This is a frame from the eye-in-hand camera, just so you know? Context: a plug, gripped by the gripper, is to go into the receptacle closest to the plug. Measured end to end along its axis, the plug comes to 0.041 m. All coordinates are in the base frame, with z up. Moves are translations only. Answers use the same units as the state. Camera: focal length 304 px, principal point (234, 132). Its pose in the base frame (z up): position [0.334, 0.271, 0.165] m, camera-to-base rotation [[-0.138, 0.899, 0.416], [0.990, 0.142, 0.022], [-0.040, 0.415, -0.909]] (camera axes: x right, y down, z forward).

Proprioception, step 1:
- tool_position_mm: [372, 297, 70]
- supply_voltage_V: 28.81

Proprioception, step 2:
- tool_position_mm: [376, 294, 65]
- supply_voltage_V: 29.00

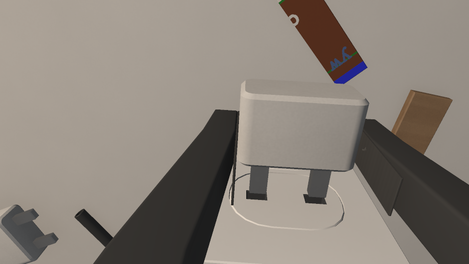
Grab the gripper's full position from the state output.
[376, 294, 65]

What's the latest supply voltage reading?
29.00 V
